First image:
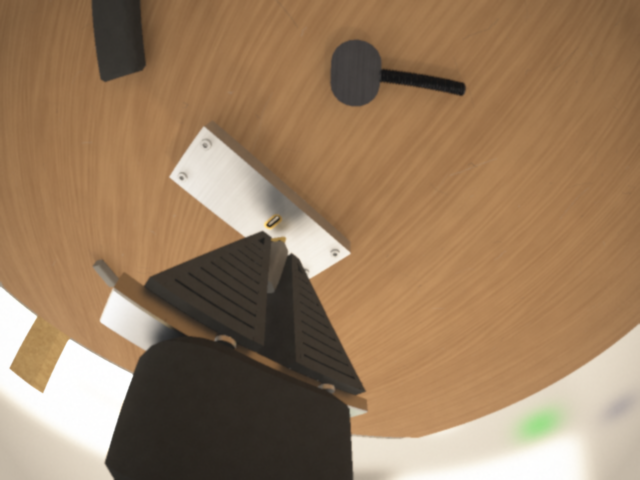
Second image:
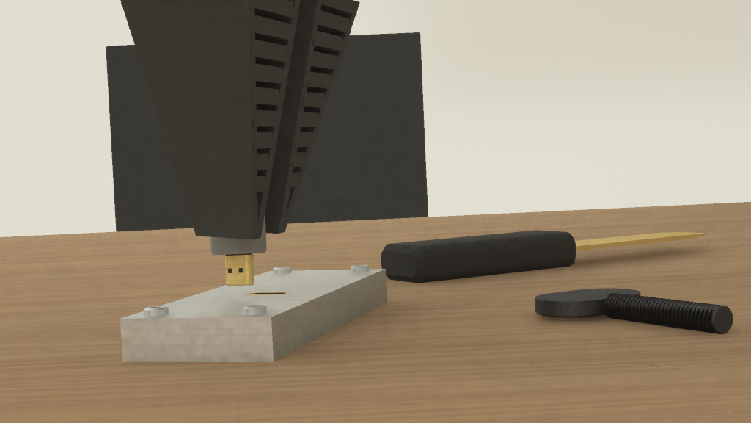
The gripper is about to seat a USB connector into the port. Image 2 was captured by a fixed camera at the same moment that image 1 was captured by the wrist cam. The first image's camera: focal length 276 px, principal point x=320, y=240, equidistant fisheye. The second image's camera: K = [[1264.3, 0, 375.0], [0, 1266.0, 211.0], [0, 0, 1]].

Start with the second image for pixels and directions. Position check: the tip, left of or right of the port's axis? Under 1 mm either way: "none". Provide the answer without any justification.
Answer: left
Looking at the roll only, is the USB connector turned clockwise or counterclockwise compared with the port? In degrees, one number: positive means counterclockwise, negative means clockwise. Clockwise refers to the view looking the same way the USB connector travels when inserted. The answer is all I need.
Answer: -28
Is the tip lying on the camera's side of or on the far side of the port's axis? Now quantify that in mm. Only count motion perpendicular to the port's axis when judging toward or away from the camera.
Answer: 6 mm to the camera's side
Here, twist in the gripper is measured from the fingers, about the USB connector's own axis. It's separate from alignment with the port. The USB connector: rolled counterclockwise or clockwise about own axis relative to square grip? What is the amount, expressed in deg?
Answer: 28° clockwise
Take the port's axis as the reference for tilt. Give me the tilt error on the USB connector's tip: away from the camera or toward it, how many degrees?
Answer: Toward the camera, 5°
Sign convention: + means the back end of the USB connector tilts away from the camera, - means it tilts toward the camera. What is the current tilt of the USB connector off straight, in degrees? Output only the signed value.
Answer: +5
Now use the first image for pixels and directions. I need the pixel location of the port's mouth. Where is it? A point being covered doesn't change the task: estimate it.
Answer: x=273, y=221
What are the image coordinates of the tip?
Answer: x=278, y=239
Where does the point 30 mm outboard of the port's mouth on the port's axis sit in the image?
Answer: x=258, y=268
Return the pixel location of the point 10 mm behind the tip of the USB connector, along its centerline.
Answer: x=273, y=252
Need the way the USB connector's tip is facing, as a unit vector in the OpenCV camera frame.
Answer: [0.13, -0.61, 0.79]
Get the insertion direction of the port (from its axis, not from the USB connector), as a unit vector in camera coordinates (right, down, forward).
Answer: [0.06, -0.64, 0.76]
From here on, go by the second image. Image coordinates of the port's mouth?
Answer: x=267, y=293
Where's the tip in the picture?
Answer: x=240, y=285
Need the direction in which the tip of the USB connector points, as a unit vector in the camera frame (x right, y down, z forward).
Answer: [0.04, 1.00, -0.03]
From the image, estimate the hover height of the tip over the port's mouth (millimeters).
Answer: 3
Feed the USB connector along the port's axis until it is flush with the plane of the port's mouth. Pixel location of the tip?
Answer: x=240, y=298
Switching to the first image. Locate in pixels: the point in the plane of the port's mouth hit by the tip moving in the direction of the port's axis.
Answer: x=279, y=235
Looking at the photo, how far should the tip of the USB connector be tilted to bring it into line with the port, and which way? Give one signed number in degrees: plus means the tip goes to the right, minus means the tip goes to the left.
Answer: -4°
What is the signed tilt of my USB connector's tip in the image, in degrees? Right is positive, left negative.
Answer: 4°
